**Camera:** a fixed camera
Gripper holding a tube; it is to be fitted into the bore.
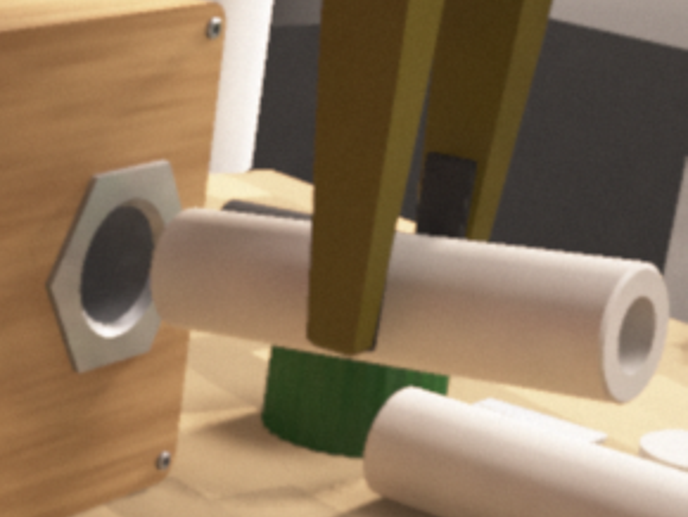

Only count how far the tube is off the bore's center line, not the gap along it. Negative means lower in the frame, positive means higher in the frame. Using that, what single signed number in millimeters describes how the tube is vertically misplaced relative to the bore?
+3.3 mm
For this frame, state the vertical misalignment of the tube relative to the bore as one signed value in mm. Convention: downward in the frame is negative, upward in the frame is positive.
+3.3 mm
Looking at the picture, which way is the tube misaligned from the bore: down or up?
Up
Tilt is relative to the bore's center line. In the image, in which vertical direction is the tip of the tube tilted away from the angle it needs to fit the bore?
Down
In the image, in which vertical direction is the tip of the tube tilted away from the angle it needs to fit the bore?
Down
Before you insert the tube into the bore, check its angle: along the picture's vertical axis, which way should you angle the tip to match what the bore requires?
Up
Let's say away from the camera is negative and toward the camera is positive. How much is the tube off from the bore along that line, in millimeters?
-6.6 mm
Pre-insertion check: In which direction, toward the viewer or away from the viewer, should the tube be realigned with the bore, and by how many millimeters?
Toward the viewer, 6.6 mm
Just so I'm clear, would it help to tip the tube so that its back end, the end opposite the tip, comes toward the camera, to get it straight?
No
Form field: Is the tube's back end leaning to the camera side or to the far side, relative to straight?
The back end leans 3° to the camera side.
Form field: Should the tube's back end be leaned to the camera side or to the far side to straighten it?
The back end should be leaned 3° to the far side.
